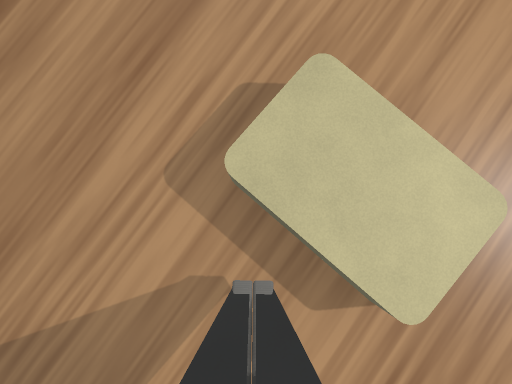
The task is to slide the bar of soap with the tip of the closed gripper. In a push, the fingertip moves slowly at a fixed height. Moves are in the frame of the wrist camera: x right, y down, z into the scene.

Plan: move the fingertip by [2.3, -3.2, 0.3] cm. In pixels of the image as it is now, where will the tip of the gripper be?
[313, 200]

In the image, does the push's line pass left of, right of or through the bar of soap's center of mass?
Left of it

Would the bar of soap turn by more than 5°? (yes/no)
yes

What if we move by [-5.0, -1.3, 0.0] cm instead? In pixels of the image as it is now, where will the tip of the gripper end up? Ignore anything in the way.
[118, 252]
